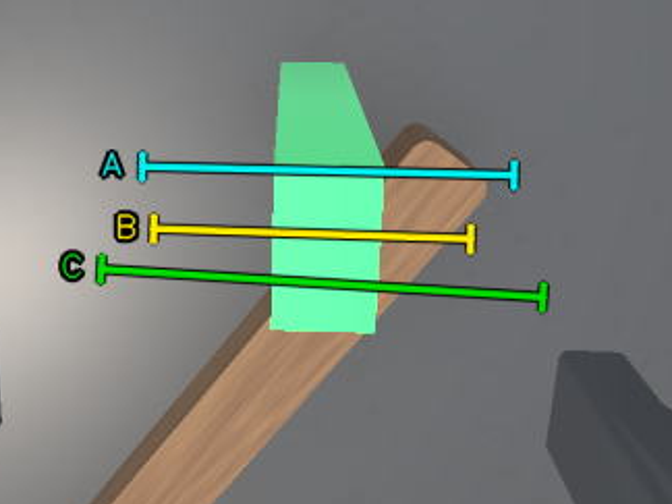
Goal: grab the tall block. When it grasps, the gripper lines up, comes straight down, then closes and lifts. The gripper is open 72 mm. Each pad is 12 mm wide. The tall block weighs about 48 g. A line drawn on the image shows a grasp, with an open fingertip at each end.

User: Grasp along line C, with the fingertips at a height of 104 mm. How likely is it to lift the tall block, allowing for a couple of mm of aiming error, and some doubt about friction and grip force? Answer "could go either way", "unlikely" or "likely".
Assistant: unlikely
